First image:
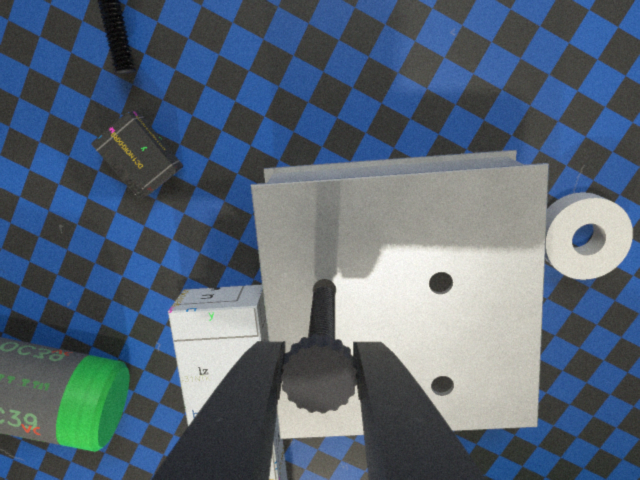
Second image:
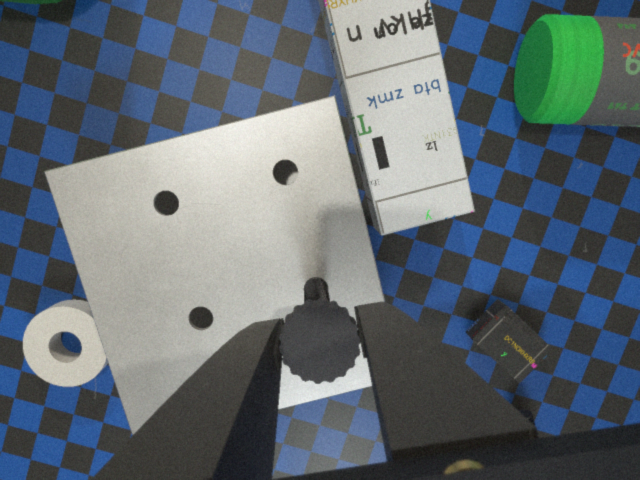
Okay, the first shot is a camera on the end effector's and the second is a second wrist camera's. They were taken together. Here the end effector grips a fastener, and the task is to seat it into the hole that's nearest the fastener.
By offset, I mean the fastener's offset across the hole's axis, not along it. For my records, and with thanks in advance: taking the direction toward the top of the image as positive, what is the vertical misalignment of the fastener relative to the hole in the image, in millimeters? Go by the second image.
+0.9 mm

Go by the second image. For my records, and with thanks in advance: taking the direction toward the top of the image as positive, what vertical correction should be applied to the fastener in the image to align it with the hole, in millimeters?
-0.9 mm

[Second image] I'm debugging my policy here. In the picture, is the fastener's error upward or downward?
Upward
